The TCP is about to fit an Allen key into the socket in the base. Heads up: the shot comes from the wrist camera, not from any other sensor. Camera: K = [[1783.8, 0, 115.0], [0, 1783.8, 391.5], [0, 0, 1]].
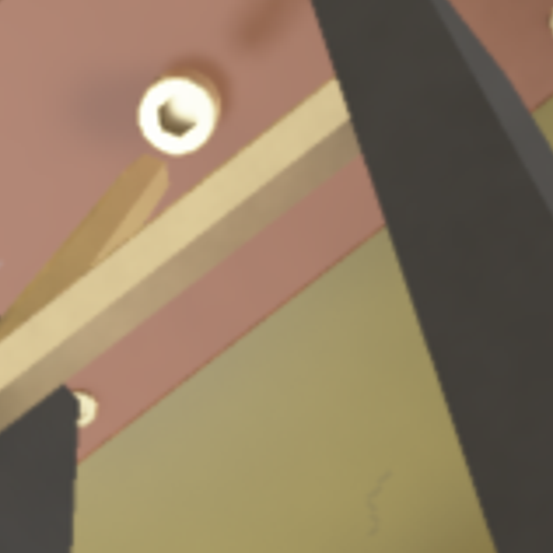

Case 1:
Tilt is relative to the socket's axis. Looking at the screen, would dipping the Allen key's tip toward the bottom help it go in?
No
